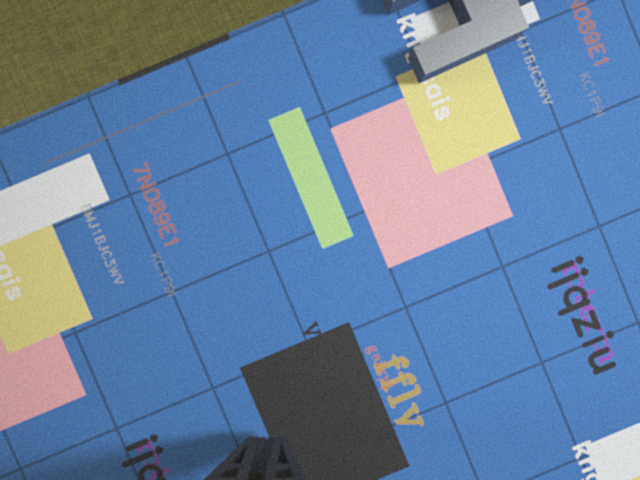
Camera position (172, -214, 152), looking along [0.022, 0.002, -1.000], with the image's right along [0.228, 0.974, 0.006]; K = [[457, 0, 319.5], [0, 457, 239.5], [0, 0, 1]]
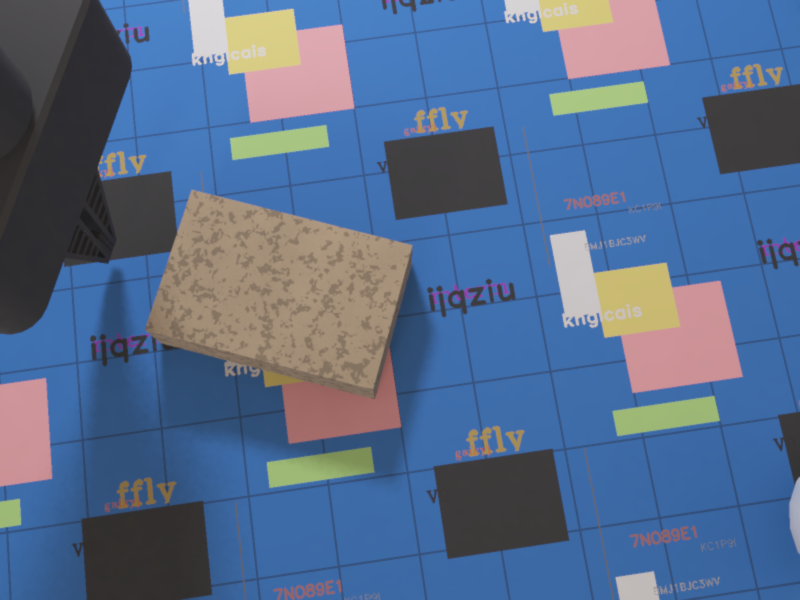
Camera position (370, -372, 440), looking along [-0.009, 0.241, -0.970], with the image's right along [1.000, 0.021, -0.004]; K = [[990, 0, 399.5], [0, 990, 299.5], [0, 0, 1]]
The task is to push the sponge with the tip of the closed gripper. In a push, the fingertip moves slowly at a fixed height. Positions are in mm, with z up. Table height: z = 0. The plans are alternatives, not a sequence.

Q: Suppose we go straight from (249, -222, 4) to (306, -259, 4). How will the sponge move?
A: It slides along with almost no turn.

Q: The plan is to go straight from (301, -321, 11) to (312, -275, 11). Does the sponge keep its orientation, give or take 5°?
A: Yes.

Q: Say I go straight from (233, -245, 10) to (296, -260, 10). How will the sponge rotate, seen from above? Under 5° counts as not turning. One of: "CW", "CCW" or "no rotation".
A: no rotation

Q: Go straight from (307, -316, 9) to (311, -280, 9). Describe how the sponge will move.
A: It slides along with almost no turn.

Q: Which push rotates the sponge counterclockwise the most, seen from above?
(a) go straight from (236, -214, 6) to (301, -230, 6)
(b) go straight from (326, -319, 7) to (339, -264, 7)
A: (b)

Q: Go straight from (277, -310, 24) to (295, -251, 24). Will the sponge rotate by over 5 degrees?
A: Yes.

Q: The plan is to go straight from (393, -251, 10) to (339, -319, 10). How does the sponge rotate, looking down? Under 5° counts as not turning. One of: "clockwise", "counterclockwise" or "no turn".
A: clockwise

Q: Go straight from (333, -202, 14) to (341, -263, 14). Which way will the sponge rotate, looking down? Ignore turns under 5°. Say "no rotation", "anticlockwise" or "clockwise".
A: clockwise
